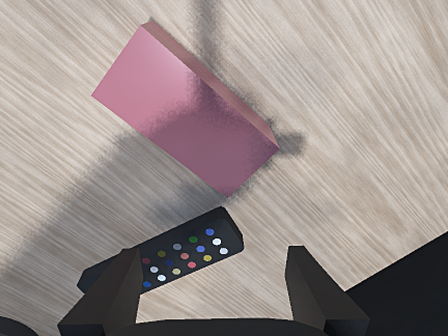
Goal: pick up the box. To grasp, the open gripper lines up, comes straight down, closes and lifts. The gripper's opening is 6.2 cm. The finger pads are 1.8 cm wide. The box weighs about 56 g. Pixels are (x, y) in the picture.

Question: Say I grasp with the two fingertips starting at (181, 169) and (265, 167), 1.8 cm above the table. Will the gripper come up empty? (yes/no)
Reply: yes
